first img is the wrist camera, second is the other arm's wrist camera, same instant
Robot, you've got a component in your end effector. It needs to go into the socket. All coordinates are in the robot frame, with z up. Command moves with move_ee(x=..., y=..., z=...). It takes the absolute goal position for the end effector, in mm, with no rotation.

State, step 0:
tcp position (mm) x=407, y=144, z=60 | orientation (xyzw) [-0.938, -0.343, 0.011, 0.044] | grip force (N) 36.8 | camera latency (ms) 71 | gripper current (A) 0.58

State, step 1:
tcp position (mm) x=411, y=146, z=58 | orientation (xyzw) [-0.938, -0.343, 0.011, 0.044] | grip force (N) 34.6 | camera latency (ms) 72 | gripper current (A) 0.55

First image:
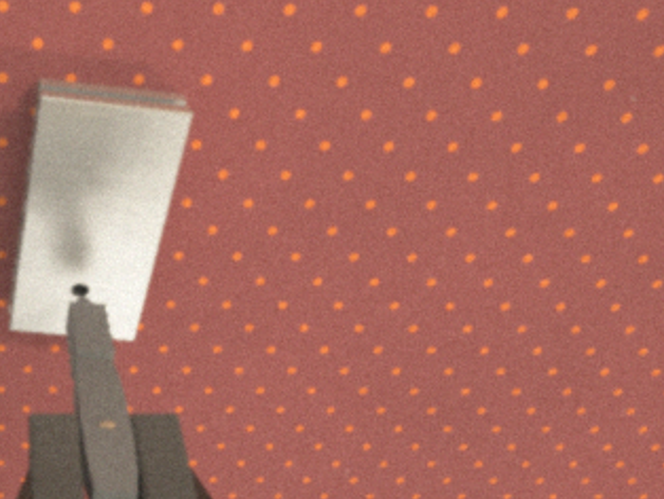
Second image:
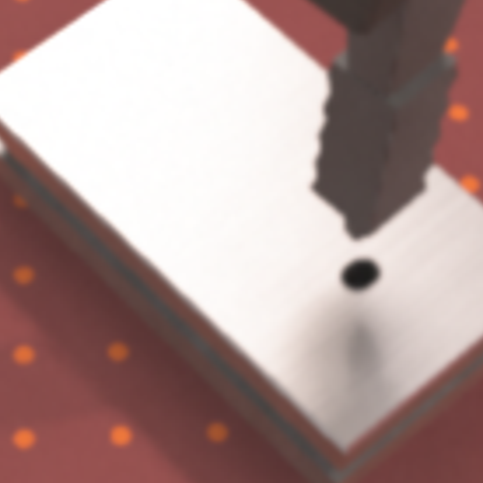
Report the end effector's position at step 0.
x=407, y=144, z=60
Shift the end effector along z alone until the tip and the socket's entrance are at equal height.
move_ee(x=411, y=146, z=53)
